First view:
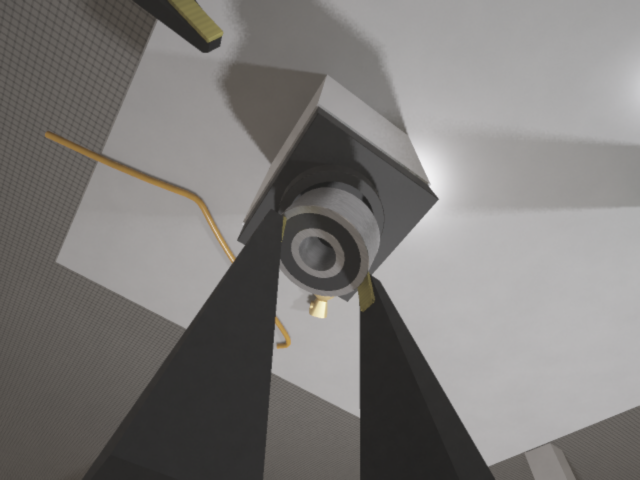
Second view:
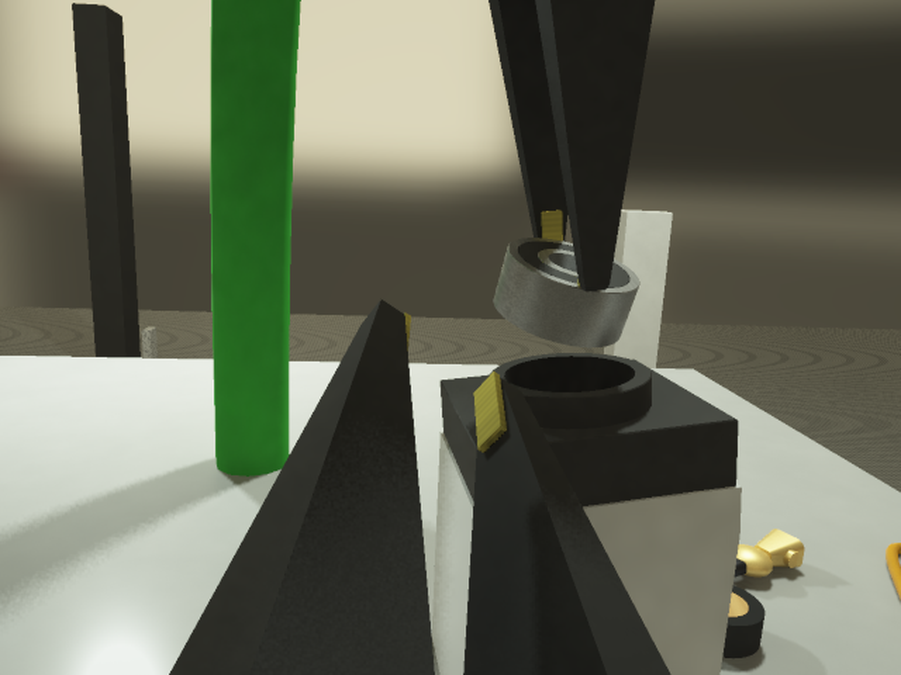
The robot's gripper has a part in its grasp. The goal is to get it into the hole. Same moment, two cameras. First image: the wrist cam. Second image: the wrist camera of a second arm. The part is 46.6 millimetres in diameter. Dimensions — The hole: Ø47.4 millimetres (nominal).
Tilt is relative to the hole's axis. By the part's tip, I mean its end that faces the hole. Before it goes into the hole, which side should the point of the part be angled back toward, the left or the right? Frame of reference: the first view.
It should be angled back toward the left.

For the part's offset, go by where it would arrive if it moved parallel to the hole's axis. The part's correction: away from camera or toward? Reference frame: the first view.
Away from the camera.

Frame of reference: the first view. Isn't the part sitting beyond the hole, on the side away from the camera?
No
